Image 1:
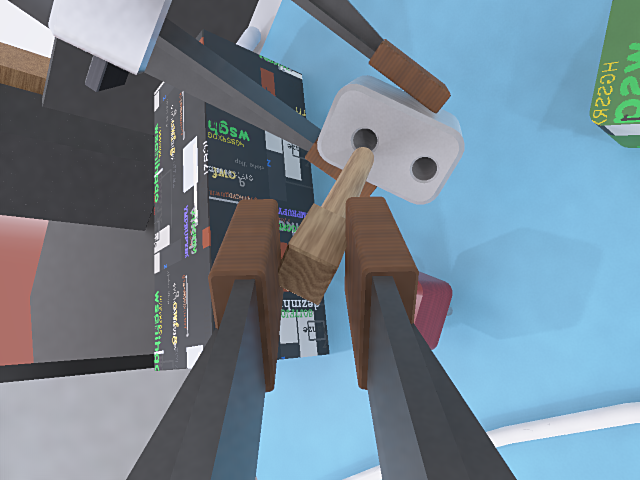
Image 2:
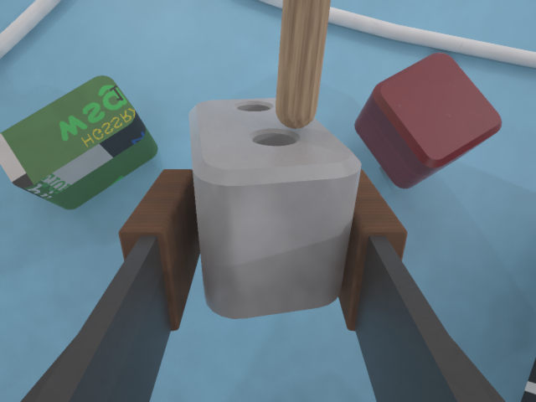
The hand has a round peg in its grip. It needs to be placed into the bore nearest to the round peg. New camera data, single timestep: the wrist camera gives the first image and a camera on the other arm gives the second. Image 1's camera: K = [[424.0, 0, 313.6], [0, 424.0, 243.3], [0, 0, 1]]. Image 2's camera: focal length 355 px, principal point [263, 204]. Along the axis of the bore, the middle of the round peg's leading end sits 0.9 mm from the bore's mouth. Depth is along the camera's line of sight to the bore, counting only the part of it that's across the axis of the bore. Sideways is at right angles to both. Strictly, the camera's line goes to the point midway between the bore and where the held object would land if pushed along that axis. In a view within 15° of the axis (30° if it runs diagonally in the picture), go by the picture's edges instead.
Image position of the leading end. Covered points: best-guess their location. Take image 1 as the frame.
[364, 155]
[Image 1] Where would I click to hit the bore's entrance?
[364, 141]
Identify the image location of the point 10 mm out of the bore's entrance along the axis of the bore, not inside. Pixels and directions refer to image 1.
[360, 148]
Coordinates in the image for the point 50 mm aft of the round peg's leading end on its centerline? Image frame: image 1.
[332, 218]
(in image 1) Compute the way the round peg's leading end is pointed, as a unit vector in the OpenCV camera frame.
[0.25, -0.48, 0.84]
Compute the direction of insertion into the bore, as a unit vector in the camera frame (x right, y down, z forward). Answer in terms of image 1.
[0.25, -0.44, 0.86]
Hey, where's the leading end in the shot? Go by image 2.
[294, 127]
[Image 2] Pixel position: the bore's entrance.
[274, 136]
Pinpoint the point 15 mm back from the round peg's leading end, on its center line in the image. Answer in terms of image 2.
[302, 41]
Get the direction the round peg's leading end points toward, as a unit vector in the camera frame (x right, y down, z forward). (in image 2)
[-0.05, 0.87, 0.48]
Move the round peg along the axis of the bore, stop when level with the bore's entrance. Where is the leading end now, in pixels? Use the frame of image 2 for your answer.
[293, 132]
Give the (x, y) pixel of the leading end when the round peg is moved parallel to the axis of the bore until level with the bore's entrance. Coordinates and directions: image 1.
[364, 154]
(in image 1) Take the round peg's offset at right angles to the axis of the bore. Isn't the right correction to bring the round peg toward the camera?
Yes
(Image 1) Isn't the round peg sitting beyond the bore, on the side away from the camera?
Yes
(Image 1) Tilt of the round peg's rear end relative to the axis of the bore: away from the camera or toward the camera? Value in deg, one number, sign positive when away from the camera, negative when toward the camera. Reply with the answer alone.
2
